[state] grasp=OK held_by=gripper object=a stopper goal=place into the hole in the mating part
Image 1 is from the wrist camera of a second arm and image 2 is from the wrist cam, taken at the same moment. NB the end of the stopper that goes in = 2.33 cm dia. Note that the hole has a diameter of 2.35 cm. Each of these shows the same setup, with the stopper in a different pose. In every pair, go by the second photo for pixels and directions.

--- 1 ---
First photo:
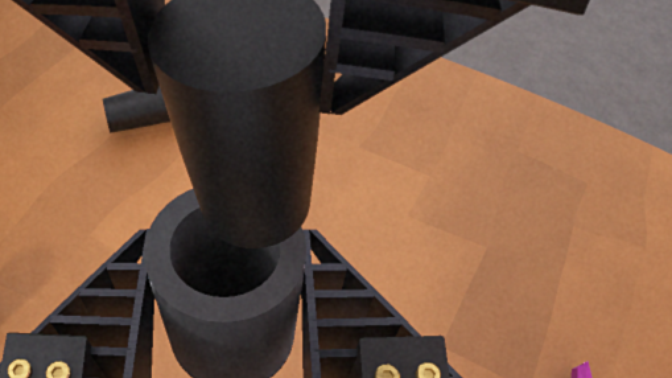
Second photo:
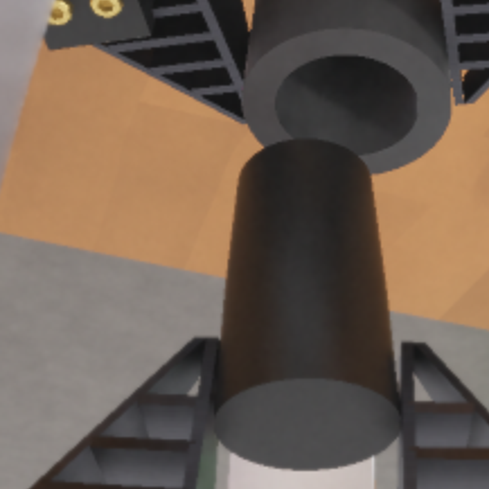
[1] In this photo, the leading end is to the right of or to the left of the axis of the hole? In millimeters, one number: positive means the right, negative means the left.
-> -6
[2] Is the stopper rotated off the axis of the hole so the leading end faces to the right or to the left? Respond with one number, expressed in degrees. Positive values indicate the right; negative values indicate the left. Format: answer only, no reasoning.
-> -3
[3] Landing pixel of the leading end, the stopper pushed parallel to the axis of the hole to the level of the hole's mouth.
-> (309, 118)

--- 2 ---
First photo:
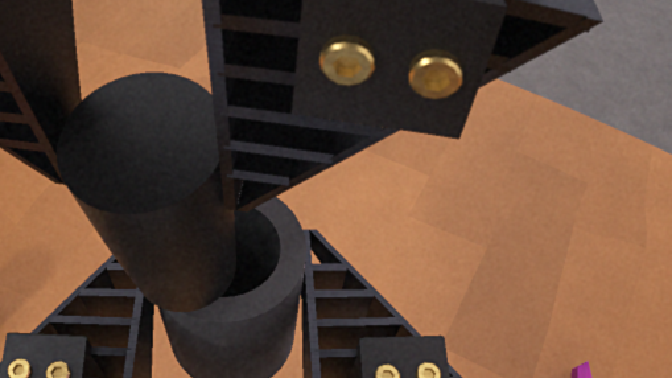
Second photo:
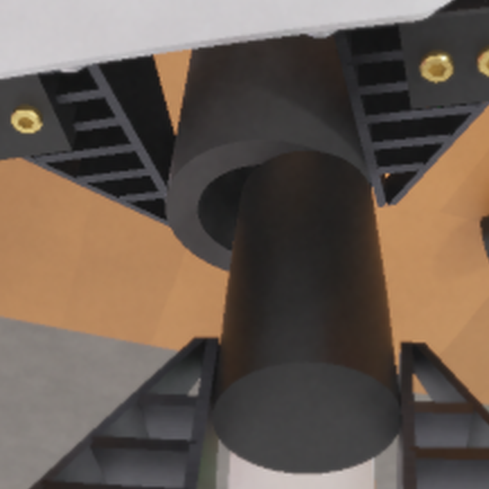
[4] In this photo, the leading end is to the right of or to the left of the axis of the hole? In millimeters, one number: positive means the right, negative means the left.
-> 6
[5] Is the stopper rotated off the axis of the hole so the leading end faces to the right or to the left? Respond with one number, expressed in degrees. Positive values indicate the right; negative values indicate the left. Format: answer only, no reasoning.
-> -1
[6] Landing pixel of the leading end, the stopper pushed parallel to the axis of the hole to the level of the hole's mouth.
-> (307, 184)

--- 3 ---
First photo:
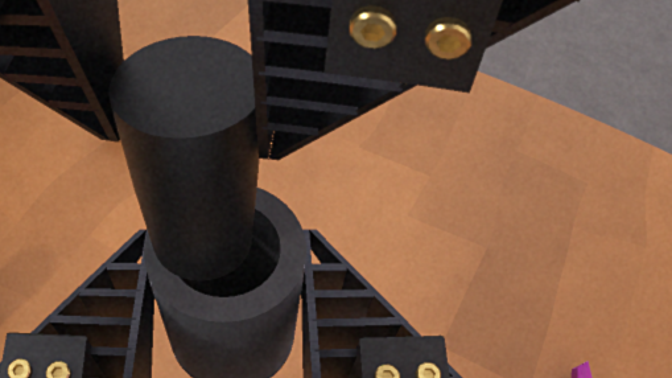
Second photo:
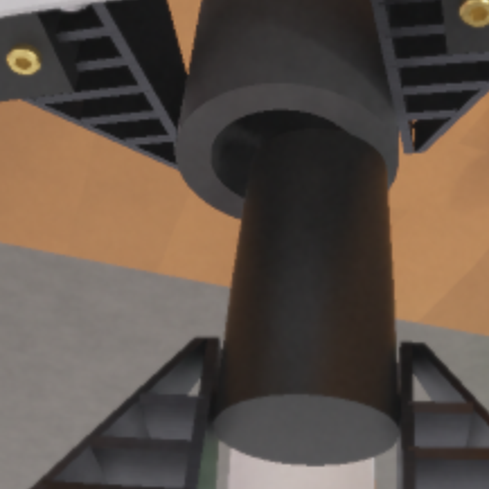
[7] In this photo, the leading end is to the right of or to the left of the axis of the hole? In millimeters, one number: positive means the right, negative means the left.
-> 5
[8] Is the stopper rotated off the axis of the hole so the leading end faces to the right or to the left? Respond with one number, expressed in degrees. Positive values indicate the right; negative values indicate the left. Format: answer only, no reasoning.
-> 0
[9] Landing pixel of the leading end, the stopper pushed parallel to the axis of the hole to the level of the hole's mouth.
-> (318, 166)

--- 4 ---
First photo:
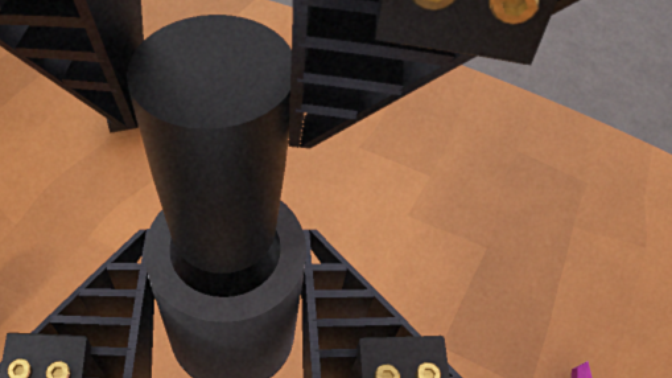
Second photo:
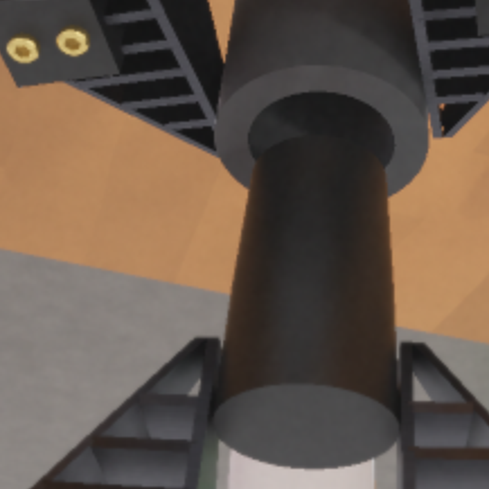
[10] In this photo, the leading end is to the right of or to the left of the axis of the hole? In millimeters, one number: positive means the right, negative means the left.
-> 0
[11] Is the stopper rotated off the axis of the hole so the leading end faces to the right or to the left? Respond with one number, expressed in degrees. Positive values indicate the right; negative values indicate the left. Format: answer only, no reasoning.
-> 0
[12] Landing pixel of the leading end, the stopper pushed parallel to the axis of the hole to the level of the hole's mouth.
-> (321, 143)
